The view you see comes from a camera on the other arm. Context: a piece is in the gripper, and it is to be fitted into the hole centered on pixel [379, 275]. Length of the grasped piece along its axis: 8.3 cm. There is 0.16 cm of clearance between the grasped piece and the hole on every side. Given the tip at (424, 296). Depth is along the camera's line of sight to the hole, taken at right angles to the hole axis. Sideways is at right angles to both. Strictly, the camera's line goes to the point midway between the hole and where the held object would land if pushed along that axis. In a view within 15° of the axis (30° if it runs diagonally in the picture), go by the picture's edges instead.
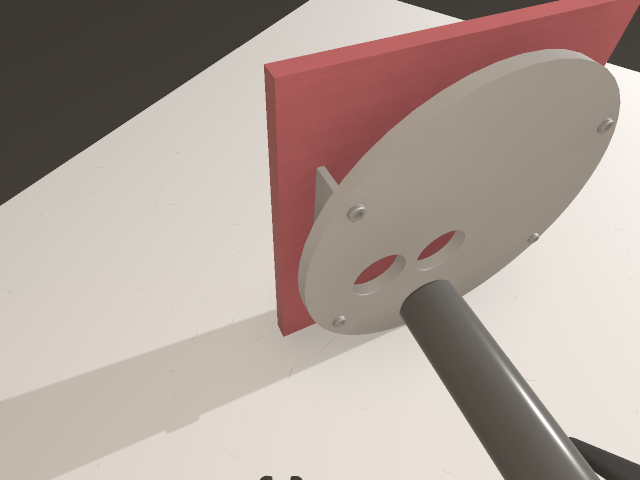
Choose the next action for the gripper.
Shift the piece 9.7 mm left and 10.2 mm away from the camera. Then guide it straight in.
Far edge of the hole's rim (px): (387, 285)
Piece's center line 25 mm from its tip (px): (462, 352)
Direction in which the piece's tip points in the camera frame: [-0.41, -0.71, 0.58]
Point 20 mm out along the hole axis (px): (405, 312)
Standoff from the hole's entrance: 22.9 mm
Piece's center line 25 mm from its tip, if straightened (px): (464, 351)
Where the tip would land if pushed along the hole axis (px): (392, 253)
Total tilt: 2°
